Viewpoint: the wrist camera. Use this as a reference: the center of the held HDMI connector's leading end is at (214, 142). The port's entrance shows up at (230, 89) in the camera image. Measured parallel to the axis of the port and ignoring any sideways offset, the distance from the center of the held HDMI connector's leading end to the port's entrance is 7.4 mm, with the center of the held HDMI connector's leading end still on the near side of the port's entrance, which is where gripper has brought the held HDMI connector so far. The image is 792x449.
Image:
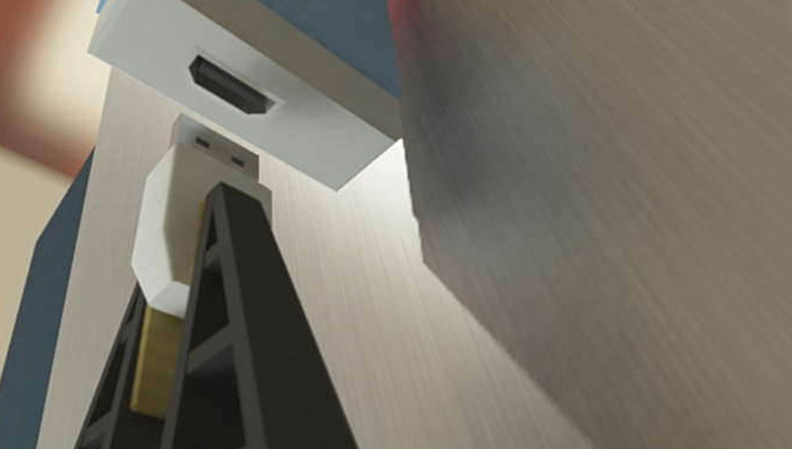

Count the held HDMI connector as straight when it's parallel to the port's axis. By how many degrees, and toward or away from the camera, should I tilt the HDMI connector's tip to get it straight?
2.0 degrees, toward the camera.
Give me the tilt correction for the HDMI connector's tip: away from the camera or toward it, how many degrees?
Toward the camera, 2.0°
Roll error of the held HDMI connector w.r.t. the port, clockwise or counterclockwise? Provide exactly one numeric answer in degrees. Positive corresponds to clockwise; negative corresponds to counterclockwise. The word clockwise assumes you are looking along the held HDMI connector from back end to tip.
0.0
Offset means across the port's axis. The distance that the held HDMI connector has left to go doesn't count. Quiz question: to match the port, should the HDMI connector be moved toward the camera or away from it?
Toward it
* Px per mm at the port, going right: 6.5
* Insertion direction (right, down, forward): [0.00, -0.82, 0.57]
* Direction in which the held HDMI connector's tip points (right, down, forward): [-0.02, -0.80, 0.60]
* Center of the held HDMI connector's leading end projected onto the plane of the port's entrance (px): (217, 110)
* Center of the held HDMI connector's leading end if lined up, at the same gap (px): (227, 121)
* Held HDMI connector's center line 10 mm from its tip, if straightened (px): (209, 190)
